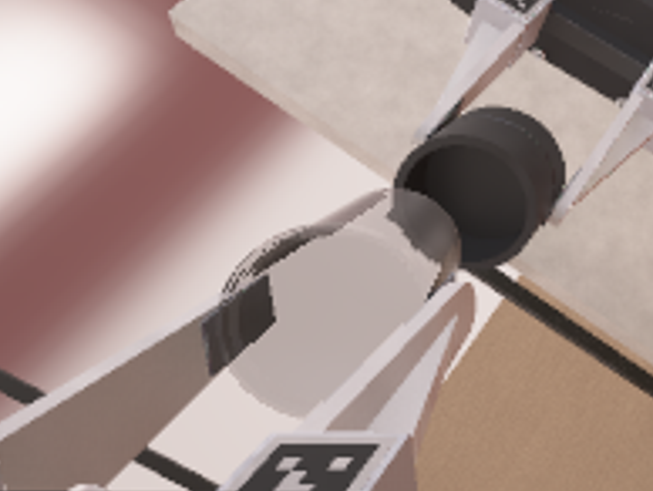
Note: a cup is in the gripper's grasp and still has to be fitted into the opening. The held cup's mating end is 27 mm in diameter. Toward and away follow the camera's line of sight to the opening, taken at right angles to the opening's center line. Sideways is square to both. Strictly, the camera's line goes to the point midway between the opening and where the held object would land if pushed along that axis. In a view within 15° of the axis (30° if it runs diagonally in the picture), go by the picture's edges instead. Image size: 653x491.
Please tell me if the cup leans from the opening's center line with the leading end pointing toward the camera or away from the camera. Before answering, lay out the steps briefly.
If it were straight, the cup would be seen about 38° from end-on
It's seen about 29° from end-on
Its tail end leans 38 - 29 = 9° toward the camera, so its leading end points away from the camera
Final answer: Away
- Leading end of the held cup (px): (393, 250)
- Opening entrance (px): (464, 204)
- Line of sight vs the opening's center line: 34°
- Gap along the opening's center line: 31.8 mm
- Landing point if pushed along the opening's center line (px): (460, 188)
